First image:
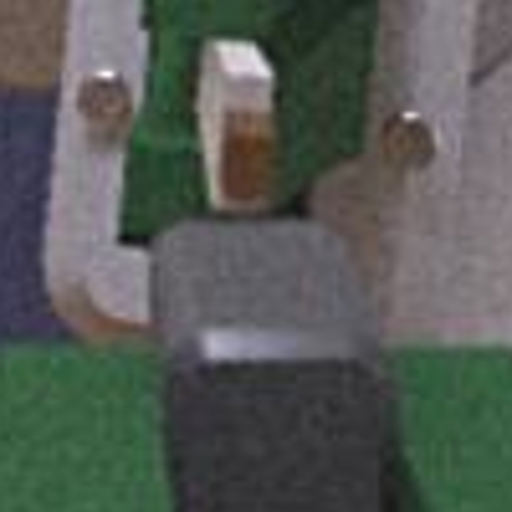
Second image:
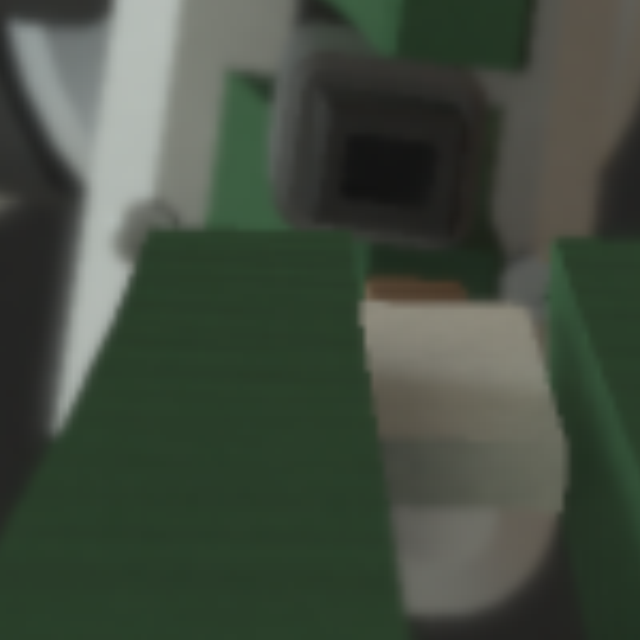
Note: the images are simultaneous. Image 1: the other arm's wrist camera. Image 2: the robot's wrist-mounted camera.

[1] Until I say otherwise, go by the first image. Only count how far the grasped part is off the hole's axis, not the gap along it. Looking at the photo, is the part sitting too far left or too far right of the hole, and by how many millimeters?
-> Too far right, 2 mm
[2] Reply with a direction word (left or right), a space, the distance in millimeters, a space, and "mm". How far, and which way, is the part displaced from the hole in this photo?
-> right 2 mm
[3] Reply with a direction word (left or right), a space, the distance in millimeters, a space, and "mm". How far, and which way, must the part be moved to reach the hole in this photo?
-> left 2 mm
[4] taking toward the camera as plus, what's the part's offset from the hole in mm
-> -1 mm
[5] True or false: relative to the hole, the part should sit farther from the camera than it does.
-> False
